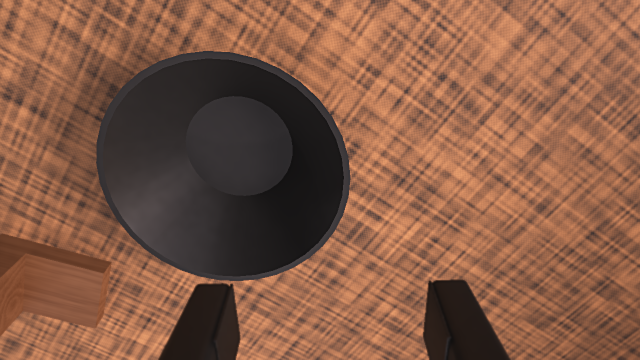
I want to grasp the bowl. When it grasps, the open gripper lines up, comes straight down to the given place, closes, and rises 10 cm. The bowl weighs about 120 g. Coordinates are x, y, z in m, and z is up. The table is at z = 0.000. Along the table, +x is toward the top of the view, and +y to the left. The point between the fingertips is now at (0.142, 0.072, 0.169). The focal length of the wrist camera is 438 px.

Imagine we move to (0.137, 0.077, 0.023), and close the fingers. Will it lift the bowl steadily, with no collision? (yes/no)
no

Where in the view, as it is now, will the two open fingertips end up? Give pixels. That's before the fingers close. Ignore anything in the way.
(274, 140) and (362, 138)

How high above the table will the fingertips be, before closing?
0.023 m
